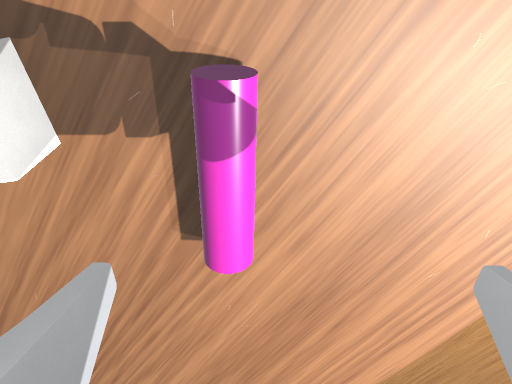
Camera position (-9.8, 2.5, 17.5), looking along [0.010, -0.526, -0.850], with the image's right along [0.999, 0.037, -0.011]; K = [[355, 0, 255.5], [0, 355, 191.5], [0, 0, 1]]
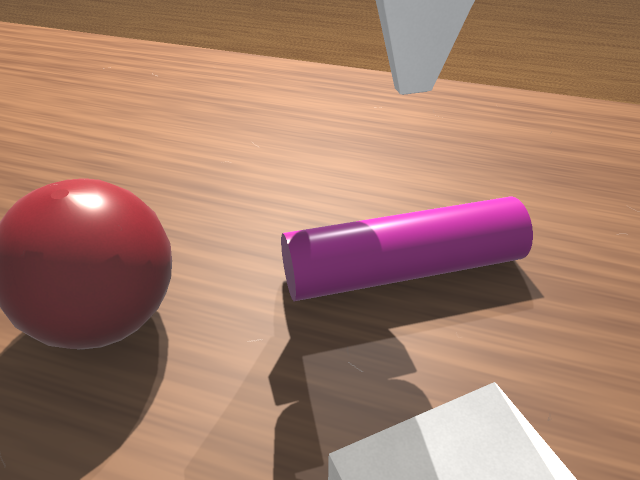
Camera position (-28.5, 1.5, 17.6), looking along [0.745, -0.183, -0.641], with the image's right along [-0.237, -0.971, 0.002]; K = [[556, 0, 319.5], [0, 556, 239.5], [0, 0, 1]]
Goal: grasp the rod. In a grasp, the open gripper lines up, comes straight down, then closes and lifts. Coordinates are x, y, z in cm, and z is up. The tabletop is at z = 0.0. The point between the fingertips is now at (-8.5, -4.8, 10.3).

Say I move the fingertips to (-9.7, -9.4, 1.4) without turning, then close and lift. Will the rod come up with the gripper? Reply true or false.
true

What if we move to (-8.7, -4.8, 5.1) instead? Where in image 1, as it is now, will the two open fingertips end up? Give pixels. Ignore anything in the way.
(154, 182) and (406, 183)

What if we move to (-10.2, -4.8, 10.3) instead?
(51, 272) and (415, 274)

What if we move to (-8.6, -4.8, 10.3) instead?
(110, 274) and (474, 277)

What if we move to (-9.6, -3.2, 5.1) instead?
(125, 145) and (392, 146)

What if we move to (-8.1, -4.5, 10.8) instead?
(118, 281) and (503, 284)

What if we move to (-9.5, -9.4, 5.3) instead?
(145, 269) and (363, 271)

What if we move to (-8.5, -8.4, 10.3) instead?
(132, 352) and (438, 355)
